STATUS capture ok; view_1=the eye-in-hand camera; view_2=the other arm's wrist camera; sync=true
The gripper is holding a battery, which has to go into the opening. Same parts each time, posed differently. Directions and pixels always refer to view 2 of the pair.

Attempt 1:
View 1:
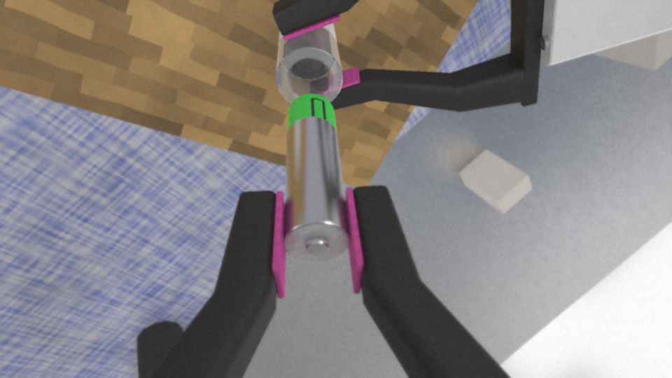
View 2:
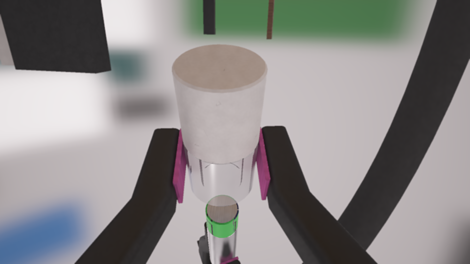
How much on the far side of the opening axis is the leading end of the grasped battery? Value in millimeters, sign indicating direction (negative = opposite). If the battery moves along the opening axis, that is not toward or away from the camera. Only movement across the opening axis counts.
0.0

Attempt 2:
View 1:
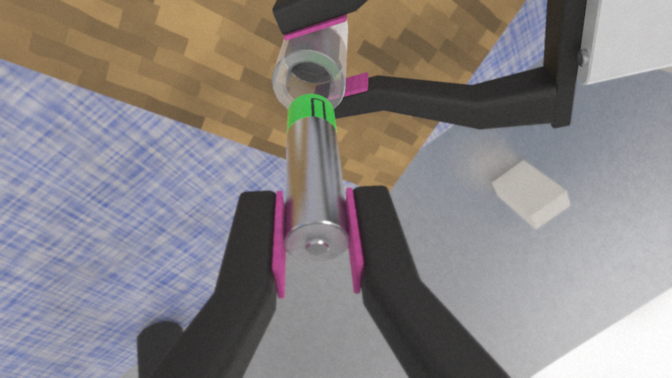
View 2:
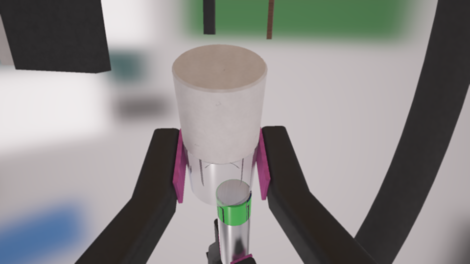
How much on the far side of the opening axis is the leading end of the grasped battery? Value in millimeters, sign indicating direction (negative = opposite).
0.4

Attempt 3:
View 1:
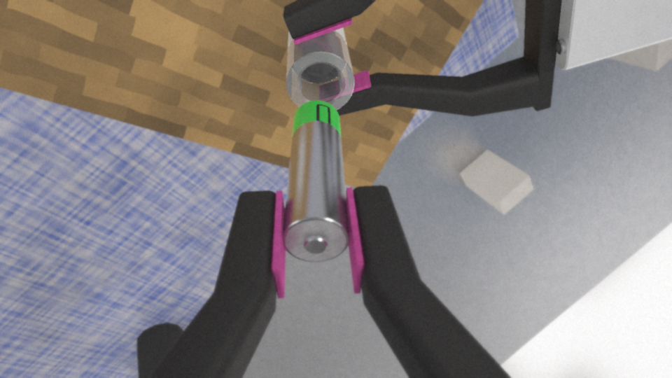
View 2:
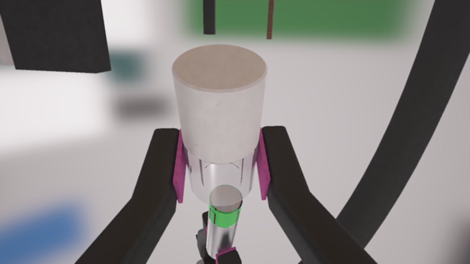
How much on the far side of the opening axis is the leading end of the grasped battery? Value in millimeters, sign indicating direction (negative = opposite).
2.8
